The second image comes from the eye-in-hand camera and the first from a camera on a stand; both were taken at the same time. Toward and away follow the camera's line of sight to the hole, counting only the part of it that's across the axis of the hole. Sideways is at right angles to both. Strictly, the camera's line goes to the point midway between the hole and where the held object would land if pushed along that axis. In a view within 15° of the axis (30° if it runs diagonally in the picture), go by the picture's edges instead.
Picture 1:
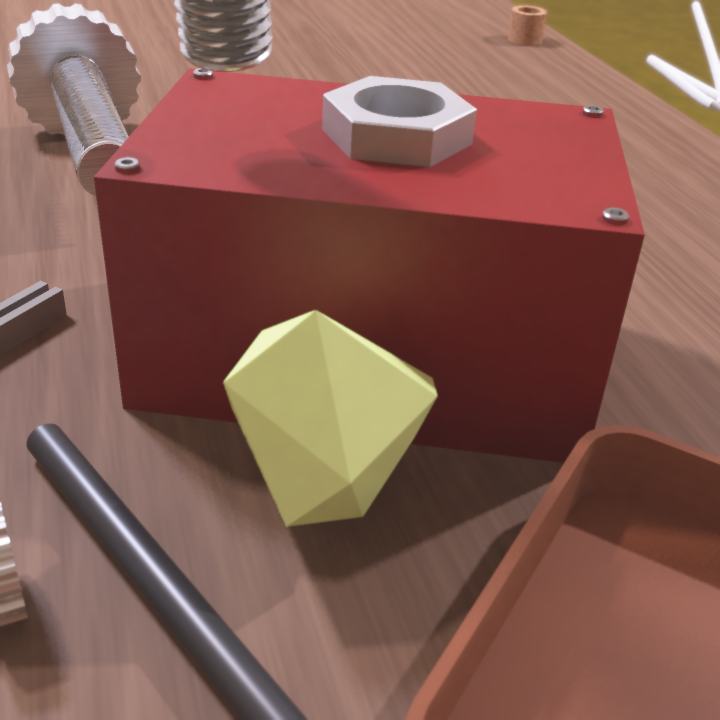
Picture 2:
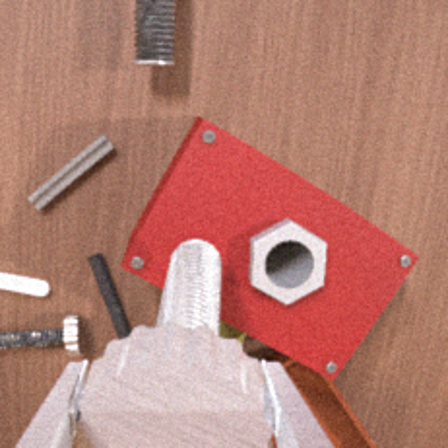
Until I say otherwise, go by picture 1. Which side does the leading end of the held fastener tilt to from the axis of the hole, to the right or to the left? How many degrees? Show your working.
Leading end at (227, 51)
10 mm back along its center line: (223, 6)
If it were straight, that would be at (225, 3)
The difference has a component of 1.6 px to the left
At about 4.83 px/mm, that's 1.6 / 4.83 = 0.3 mm
Its tail end leans asin(0.3 / 10) = 2° that way, so its leading end points to the right
Answer: right, 2 degrees
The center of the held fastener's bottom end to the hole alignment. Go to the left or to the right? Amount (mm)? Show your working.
Leading end at (227, 51), hole at (399, 100)
Gap along the axis ≈ 12.7 mm
Pushed straight in, it lands at (229, 108)
Its miss has a component of 170.1 px to the left
Scale that way ≈ 4.38 px/mm
Offset = 170.1 / 4.38 = 38.8 mm
Answer: right, 38.8 mm
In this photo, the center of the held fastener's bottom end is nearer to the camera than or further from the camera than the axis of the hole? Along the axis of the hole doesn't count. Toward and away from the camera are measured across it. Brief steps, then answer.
Picture 1: leading end at (227, 51), hole at (399, 100)
Picture 2: leading end at (196, 262), hole at (289, 264)
Let g be the gap along the axis, d the offset away from picture 1's camera, and s the offset to the right in picture 1
s ≈ -38.9 mm
In picture 1 it looks 7.5 mm out along the axis: 0.94 g + 0.34 d + 0.03 s = 7.5
In picture 2 it looks -29.5 mm across the axis (right is positive): 0.83 d + 0.55 s = -29.5
Solving: g = 12.8 mm, d = -9.8 mm
Answer: nearer
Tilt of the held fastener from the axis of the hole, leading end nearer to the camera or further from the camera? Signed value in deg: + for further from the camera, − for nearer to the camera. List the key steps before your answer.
Leading end at (227, 51)
10 mm back along its center line: (223, 6)
If it were straight, that would be at (225, 3)
The difference has a component of 2.2 px nearer to the camera
At about 1.37 px/mm, that's 2.2 / 1.37 = 1.6 mm
Its tail end leans asin(1.6 / 10) = 9° that way, so its leading end points further from the camera
Answer: 9
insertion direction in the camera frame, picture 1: [-0.05, 0.81, 0.58]
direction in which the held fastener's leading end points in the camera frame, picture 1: [-0.02, 0.71, 0.71]
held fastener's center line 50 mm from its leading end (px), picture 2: (187, 329)
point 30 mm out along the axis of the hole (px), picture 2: (305, 288)
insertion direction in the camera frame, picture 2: [0.00, -0.42, 0.91]
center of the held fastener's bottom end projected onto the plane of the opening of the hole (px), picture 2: (195, 253)
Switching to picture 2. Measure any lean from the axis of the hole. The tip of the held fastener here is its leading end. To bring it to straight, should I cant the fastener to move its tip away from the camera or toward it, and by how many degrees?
Tip away from the camera, 5°
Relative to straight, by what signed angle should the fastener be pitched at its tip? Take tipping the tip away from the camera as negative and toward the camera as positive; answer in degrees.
-5°
